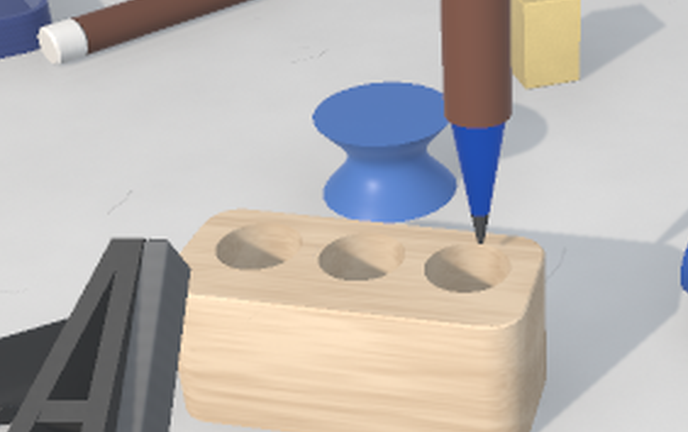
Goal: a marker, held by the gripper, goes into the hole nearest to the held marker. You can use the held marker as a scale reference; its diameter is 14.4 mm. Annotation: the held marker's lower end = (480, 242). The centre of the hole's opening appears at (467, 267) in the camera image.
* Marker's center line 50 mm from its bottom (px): (476, 33)
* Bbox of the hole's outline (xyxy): [424, 243, 511, 292]
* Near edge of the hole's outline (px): (468, 292)
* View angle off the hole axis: 55.8°
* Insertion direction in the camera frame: [-0.01, 0.86, 0.51]
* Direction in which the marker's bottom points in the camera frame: [-0.02, 0.87, 0.49]
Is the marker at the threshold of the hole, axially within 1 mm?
No
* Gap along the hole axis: 4 mm
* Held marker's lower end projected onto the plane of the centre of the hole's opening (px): (481, 258)
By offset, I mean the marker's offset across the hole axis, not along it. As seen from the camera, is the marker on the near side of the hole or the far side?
far
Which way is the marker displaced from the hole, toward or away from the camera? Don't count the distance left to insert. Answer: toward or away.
away
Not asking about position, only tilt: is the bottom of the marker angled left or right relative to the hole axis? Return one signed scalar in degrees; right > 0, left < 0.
-1.0
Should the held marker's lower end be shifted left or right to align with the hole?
Left
